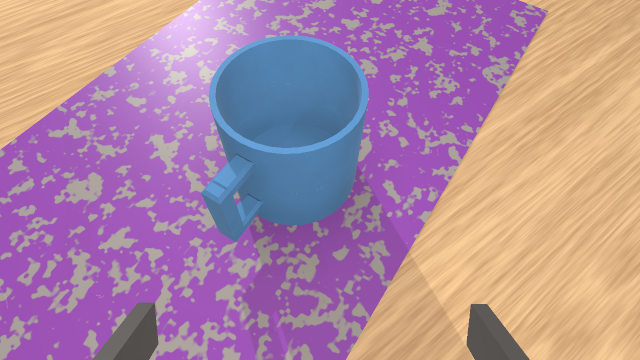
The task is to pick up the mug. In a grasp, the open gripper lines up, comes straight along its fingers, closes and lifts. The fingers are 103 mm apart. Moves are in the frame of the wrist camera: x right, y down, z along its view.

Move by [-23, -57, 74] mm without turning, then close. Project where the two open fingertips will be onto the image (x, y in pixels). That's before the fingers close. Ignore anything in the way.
[170, 159] and [370, 161]

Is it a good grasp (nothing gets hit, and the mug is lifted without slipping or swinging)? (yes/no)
yes
